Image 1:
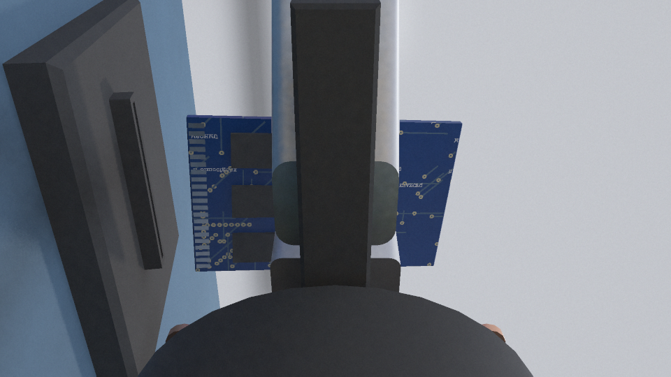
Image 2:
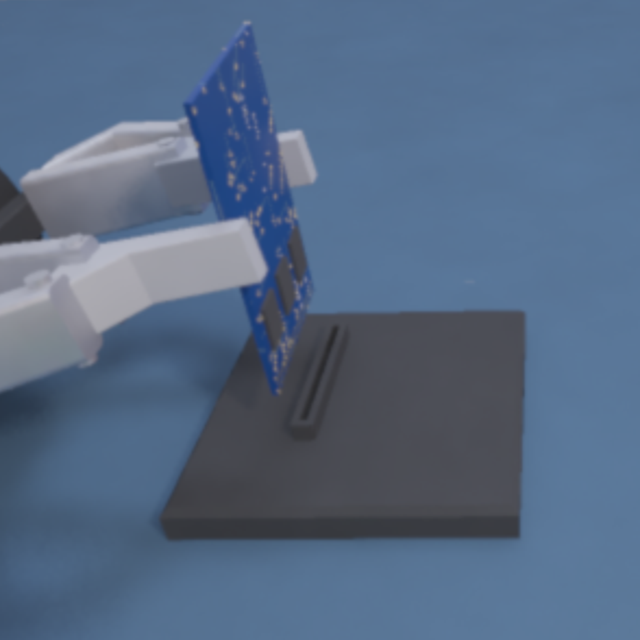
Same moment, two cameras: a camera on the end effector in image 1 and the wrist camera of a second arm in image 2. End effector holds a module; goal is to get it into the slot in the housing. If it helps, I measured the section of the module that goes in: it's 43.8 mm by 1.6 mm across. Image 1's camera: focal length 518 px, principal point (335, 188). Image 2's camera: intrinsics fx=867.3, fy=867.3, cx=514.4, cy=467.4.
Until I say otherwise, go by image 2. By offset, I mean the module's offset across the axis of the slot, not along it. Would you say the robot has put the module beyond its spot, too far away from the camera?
No

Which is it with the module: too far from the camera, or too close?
Too close to the camera, 1 mm.

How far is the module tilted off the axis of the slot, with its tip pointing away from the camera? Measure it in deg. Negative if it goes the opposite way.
4

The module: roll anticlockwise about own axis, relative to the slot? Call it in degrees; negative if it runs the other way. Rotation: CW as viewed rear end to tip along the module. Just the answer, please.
0

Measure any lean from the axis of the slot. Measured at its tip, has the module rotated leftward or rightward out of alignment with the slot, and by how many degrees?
Rightward, 2°
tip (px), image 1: (191, 198)
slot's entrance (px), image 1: (149, 186)
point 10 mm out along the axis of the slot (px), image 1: (189, 183)
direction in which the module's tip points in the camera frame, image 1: [-0.99, 0.00, -0.16]
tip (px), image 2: (294, 339)
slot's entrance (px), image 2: (321, 369)
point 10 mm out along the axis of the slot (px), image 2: (313, 336)
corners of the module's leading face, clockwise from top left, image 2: (308, 291), (314, 291), (279, 394), (272, 394)
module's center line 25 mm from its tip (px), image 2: (270, 250)
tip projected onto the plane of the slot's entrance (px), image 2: (302, 374)
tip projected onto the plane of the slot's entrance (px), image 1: (147, 201)
